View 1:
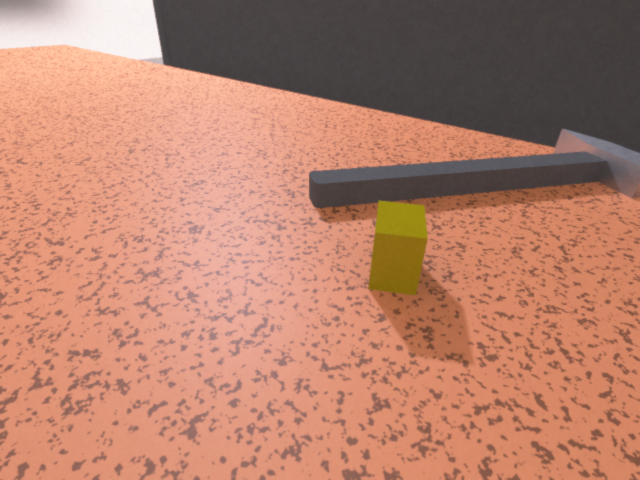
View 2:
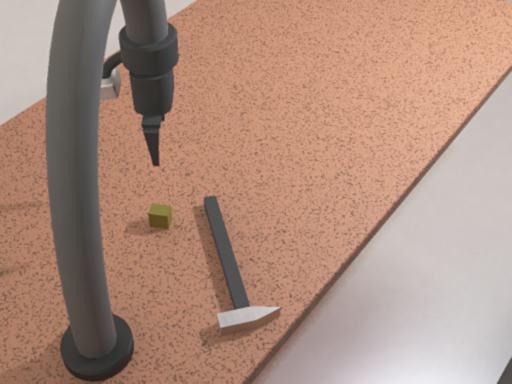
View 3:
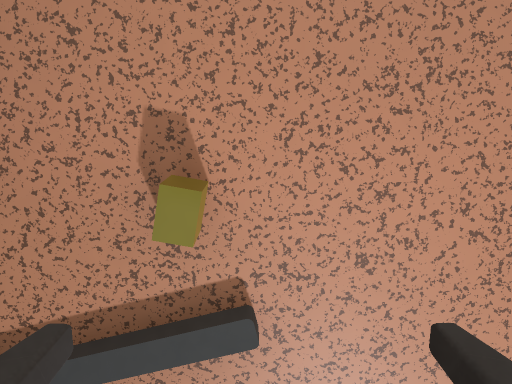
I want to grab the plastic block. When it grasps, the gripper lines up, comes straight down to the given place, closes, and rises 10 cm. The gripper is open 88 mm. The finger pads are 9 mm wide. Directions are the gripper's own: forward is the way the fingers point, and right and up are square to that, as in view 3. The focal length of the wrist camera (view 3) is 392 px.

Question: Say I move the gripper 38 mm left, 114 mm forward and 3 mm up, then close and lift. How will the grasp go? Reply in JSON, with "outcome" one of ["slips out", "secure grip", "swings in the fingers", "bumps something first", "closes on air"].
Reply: {"outcome": "secure grip"}

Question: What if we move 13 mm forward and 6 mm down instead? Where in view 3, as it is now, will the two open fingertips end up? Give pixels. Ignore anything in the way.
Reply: (94, 332) and (408, 331)

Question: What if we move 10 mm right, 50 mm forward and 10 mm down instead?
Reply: (162, 288) and (395, 287)

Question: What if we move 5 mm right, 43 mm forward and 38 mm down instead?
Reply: (146, 365) and (383, 364)

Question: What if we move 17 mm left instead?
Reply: (3, 338) and (361, 337)

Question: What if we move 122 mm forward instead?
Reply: (172, 212) and (331, 213)

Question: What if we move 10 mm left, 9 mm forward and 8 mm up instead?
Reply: (48, 289) and (381, 289)

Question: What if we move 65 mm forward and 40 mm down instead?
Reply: (149, 336) and (354, 336)
